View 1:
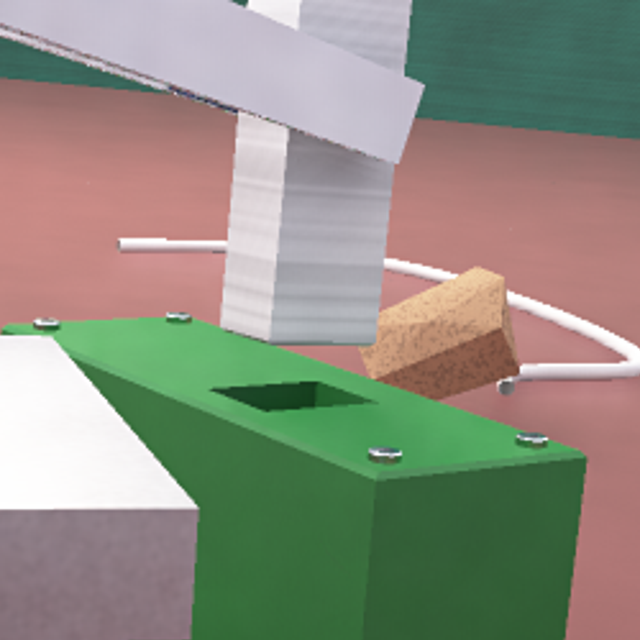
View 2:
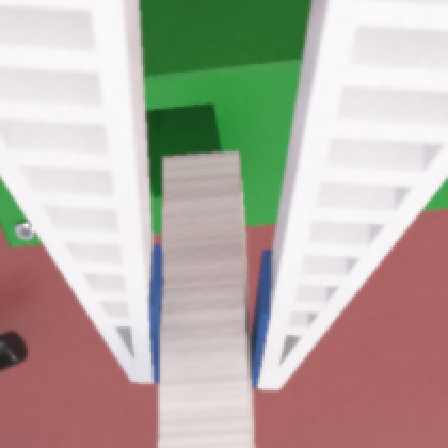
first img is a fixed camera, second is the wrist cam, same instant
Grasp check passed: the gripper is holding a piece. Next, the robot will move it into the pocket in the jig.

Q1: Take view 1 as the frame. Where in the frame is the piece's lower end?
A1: (297, 339)

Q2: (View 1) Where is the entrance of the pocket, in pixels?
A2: (292, 395)

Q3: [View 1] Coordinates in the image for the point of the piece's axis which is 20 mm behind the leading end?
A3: (310, 201)

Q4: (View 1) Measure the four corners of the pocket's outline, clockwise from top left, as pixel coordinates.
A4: (206, 388), (317, 380), (378, 402), (265, 411)

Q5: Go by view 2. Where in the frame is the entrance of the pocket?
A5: (181, 152)

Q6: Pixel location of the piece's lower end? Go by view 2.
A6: (206, 190)

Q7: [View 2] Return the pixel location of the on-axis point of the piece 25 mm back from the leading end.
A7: (207, 292)

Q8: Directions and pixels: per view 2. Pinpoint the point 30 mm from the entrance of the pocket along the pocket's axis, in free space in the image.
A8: (172, 266)

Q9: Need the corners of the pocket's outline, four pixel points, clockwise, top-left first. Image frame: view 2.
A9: (131, 111), (213, 102), (228, 191), (153, 198)

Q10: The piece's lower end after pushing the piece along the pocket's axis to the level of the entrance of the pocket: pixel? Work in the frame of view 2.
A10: (207, 165)

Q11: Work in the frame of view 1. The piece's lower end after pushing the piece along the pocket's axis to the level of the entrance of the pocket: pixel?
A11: (293, 387)

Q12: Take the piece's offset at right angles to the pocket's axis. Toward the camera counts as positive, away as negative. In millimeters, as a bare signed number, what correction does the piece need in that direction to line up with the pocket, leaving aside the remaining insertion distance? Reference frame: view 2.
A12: 2.4

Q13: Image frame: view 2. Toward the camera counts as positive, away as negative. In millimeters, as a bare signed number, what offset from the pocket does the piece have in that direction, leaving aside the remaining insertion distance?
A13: -2.4

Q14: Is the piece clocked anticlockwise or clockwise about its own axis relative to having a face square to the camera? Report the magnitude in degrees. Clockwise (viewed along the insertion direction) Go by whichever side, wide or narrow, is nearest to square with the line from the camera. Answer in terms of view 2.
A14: 5.1° anticlockwise

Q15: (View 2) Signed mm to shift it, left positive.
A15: 5.1 mm

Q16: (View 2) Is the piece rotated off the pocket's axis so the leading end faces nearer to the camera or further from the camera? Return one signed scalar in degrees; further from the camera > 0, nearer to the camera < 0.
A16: -2.5

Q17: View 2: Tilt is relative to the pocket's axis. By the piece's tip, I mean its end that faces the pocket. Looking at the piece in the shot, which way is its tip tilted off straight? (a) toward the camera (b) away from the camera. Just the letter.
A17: a

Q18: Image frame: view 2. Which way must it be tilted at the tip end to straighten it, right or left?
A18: right

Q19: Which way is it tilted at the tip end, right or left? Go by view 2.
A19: left

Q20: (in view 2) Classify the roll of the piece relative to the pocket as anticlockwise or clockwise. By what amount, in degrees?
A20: 3.1° clockwise

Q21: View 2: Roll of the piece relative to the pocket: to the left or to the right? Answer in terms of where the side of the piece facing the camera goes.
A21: Right

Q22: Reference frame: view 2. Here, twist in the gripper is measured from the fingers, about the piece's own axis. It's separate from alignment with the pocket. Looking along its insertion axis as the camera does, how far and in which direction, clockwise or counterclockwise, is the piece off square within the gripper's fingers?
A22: It's 7.4° counterclockwise off square in the fingers.

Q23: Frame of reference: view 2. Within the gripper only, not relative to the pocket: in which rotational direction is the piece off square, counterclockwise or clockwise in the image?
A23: Counterclockwise

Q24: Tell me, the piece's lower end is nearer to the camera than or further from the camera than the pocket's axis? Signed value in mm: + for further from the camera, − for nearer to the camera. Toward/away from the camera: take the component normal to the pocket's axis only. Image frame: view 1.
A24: 5.6

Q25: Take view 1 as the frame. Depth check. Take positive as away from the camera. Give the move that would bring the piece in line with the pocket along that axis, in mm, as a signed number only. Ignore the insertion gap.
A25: -5.6
